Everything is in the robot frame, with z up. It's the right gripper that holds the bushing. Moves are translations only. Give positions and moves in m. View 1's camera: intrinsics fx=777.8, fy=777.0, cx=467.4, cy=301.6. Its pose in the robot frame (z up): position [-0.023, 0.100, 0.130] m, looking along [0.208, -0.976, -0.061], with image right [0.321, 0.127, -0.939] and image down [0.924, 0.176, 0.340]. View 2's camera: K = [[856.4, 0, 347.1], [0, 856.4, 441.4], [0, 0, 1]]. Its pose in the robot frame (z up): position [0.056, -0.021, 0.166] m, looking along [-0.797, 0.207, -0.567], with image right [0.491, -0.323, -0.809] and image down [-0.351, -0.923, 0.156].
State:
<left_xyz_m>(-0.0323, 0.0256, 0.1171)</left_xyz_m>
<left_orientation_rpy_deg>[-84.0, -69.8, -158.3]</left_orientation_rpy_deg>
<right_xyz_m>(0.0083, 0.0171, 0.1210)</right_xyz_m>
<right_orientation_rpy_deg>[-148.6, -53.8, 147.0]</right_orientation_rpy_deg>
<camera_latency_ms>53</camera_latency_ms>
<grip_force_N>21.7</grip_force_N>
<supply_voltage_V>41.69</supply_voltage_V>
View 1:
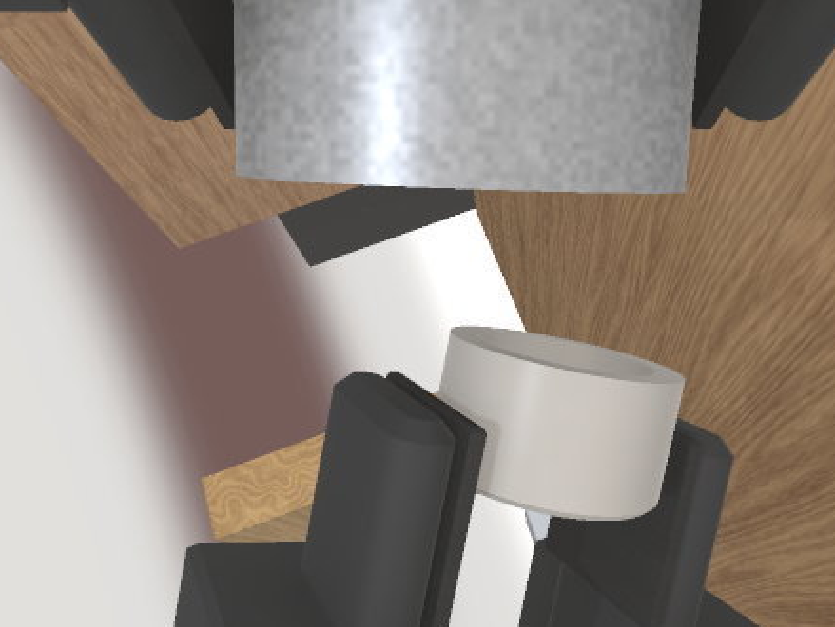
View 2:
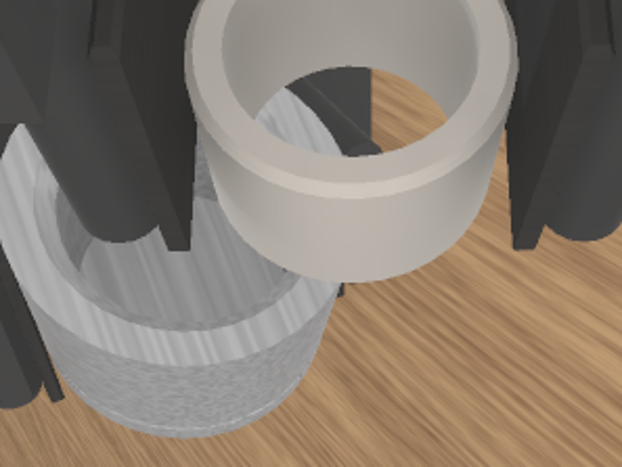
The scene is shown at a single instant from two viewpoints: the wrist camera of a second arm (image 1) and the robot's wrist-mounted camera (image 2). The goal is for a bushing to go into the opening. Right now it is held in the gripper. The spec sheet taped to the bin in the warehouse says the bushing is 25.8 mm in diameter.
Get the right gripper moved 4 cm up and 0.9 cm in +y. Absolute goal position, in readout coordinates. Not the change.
(0.0083, 0.0261, 0.1610)
